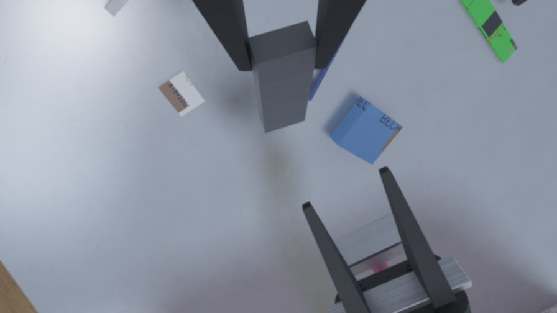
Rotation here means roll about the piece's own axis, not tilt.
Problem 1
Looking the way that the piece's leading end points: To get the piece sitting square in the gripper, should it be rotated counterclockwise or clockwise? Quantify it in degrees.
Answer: Clockwise, 17°
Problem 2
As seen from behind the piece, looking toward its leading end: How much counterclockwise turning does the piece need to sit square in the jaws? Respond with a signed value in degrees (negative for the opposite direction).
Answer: -17
